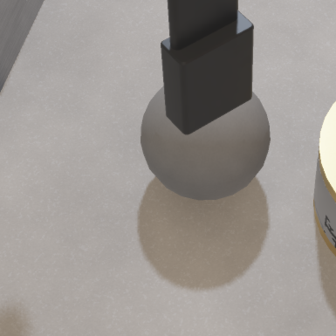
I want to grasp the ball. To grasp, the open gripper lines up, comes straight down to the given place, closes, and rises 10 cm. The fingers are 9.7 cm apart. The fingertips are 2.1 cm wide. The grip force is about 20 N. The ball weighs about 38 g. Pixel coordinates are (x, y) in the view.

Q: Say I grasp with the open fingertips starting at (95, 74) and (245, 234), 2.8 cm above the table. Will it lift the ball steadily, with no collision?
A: Yes.
